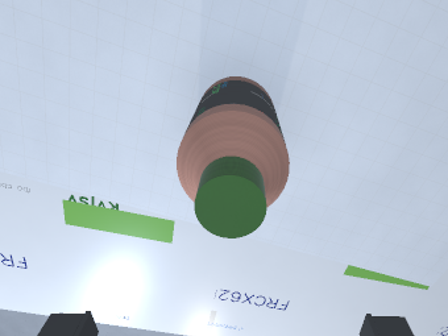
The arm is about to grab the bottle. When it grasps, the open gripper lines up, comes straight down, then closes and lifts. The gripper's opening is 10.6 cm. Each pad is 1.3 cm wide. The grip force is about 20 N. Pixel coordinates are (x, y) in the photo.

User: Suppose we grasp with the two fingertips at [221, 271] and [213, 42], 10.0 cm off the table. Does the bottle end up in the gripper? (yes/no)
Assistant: yes
